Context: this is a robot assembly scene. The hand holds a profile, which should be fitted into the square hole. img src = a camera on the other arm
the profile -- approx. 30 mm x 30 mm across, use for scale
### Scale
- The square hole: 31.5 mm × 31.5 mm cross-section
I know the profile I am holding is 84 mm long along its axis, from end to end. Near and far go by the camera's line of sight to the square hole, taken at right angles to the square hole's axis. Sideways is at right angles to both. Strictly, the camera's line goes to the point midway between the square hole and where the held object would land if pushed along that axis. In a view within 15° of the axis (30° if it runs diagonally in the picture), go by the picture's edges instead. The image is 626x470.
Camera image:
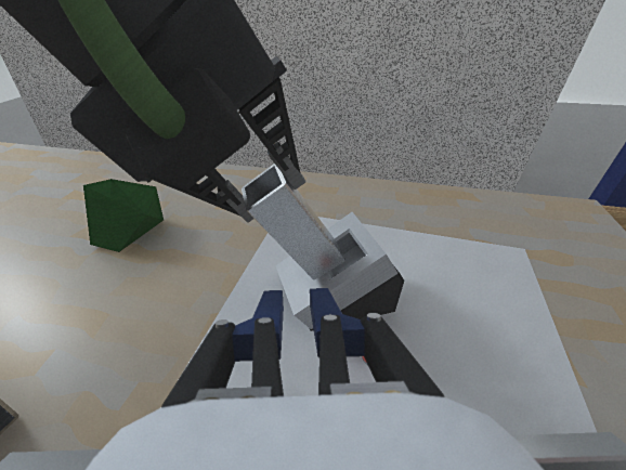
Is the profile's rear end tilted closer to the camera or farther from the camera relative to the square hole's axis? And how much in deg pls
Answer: 0°
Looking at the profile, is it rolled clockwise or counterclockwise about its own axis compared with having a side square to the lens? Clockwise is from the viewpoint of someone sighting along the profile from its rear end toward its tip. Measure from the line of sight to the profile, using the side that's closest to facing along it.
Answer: clockwise
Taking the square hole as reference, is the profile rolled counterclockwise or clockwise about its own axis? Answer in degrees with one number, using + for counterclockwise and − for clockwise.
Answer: -3
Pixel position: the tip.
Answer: (323, 258)
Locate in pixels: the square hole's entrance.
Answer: (339, 253)
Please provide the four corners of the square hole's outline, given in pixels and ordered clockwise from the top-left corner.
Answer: (317, 252), (348, 230), (364, 253), (330, 276)
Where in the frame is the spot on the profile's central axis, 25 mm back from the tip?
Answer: (308, 240)
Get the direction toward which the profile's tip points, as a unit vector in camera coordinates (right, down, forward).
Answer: [0.54, 0.55, 0.64]
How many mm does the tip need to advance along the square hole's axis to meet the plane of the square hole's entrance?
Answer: 6 mm
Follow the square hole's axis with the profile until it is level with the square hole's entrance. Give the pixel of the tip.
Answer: (326, 261)
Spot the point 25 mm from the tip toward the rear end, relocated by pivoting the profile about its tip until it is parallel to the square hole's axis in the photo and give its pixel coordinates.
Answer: (308, 240)
